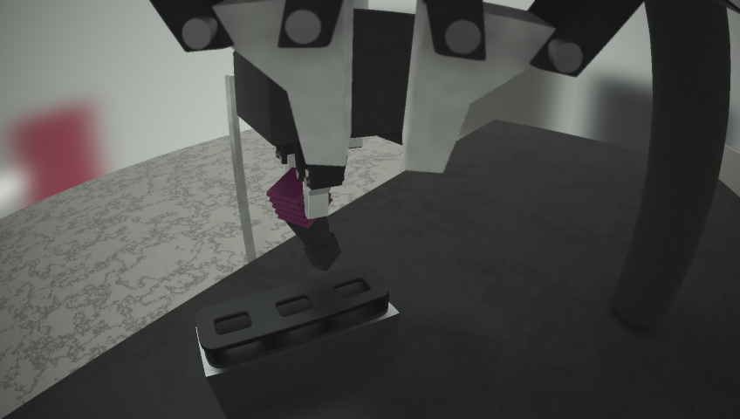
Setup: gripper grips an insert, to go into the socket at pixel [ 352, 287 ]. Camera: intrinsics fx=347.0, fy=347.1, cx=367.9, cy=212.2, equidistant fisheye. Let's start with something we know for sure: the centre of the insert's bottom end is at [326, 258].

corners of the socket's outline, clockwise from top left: [332, 285], [361, 276], [372, 288], [342, 298]
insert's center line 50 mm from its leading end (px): [303, 203]
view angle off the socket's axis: 52°
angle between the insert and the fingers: 23°
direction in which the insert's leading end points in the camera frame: [0.19, 0.72, 0.67]
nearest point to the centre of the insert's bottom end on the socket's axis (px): [352, 269]
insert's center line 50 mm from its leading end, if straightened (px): [323, 189]
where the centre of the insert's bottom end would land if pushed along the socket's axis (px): [327, 275]
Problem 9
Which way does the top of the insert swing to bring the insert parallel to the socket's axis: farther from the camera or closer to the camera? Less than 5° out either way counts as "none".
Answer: farther
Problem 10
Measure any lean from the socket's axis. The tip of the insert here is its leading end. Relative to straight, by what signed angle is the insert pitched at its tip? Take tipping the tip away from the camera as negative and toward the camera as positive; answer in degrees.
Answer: -16°
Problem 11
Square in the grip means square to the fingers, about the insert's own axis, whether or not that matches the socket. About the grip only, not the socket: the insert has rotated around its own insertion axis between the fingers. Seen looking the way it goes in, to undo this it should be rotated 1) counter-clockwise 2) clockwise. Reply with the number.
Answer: 2
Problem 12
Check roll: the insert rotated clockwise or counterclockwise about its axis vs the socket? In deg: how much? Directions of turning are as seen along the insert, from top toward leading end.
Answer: counterclockwise, 28°
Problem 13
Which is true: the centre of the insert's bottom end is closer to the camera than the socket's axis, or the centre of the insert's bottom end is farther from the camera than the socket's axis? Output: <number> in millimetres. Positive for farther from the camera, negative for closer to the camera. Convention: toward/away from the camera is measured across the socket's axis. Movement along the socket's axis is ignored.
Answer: +13.7
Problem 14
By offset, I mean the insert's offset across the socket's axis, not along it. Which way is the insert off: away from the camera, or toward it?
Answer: away
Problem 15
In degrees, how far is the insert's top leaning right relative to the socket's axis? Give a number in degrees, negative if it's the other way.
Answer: -14
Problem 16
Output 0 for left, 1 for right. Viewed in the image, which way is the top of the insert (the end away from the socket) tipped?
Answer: 0
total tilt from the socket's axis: 21°
